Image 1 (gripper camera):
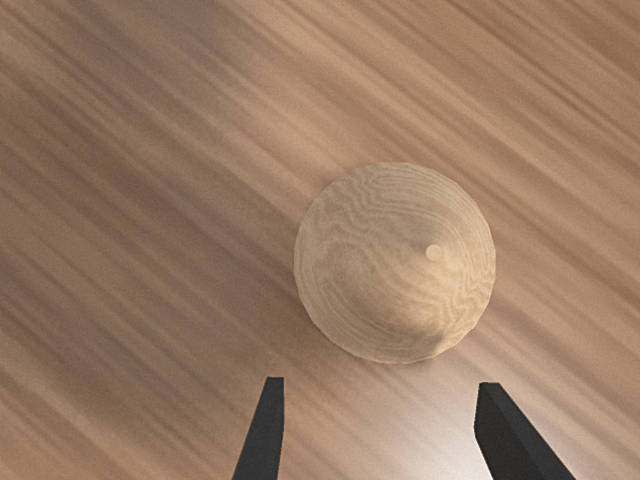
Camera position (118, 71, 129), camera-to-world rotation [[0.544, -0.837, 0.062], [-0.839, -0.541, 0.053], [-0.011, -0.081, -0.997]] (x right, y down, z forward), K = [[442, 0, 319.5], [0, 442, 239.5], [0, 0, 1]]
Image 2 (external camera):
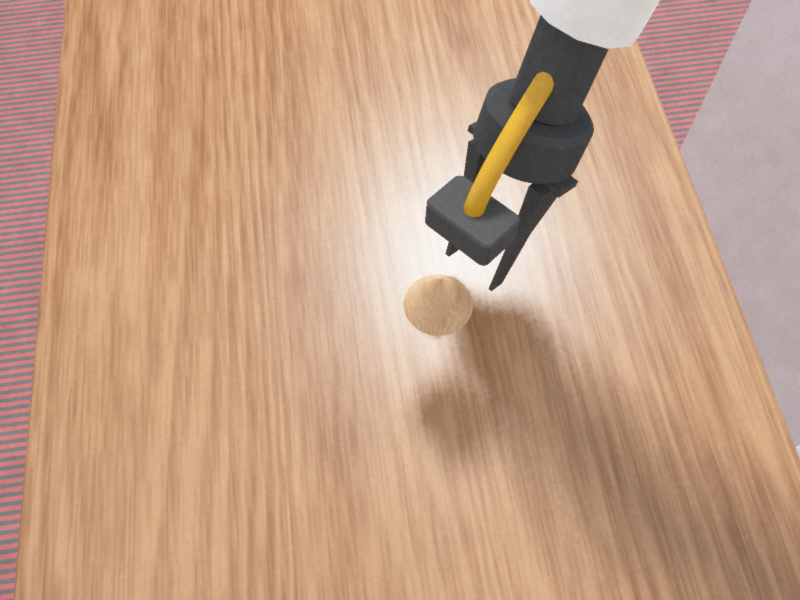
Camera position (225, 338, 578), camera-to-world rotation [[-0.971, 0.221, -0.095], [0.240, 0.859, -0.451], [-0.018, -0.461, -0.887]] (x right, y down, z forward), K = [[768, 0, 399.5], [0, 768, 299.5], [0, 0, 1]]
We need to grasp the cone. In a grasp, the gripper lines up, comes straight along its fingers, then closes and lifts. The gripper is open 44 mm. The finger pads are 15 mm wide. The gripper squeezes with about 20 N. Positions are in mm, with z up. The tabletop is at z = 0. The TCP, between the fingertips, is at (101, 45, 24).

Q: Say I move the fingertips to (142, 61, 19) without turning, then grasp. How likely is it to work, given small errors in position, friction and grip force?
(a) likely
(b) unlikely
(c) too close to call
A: c

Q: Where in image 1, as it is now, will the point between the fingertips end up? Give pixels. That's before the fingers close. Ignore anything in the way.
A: (411, 217)

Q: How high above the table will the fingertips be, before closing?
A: 19 mm

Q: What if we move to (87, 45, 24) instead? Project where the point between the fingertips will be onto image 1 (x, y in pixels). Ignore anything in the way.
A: (347, 455)

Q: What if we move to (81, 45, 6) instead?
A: (331, 448)

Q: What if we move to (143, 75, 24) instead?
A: (368, 181)

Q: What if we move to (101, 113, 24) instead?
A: (138, 242)
